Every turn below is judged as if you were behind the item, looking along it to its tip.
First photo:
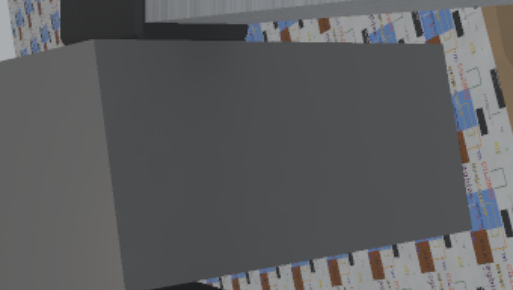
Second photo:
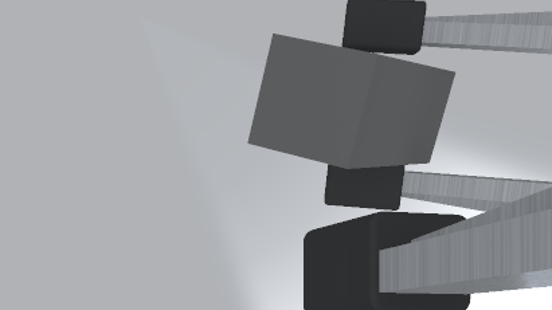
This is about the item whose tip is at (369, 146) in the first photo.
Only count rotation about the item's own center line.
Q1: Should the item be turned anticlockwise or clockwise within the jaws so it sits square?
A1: clockwise
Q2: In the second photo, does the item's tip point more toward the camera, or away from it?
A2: toward
